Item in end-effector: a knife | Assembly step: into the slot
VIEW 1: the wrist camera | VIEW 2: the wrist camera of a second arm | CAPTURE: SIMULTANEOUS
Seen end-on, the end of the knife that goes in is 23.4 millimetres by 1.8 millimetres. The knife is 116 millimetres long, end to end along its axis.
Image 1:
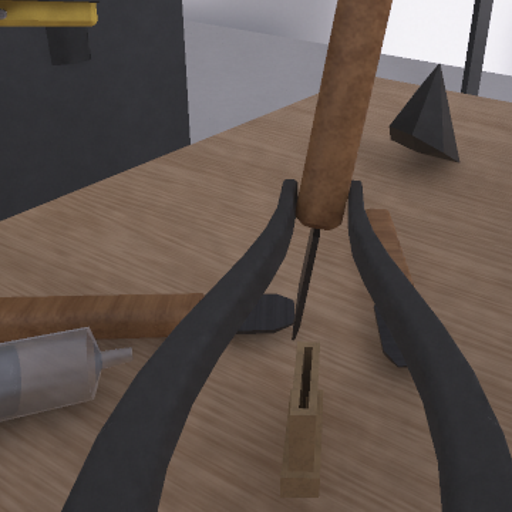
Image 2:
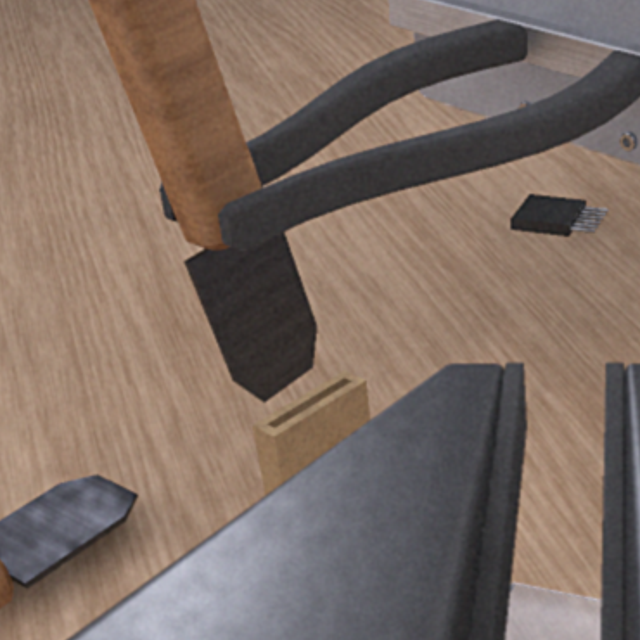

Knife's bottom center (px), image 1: (294, 325)
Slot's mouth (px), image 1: (306, 375)
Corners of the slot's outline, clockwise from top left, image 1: (304, 346), (312, 347), (308, 408), (298, 408)
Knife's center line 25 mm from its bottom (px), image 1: (310, 253)
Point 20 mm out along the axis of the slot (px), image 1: (308, 321)
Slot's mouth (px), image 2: (310, 402)
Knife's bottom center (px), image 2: (288, 384)
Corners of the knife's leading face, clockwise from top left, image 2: (262, 402), (310, 367), (313, 367), (264, 403)
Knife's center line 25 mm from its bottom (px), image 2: (249, 282)
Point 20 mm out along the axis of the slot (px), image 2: (299, 325)
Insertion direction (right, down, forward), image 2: [0.02, 0.80, 0.60]
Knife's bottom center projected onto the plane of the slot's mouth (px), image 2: (294, 426)
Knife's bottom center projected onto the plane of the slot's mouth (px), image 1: (293, 353)
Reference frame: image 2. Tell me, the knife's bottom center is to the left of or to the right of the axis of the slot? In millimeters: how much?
4.3 mm left
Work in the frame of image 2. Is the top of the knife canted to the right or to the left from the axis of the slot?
Left
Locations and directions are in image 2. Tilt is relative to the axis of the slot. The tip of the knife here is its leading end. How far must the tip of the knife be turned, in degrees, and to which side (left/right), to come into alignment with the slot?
10 degrees, left
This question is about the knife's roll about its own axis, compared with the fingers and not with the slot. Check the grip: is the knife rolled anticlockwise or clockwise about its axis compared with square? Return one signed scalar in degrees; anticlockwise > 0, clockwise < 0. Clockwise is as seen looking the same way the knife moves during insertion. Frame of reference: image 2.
+1
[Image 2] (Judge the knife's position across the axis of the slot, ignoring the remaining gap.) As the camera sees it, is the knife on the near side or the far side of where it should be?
the near side
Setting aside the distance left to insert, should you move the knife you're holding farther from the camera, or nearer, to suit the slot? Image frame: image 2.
Farther
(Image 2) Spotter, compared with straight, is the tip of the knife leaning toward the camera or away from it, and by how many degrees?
Toward the camera, 3°
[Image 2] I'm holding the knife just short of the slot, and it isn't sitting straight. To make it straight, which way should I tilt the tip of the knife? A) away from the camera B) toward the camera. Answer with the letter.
A
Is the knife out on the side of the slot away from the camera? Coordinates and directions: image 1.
Yes
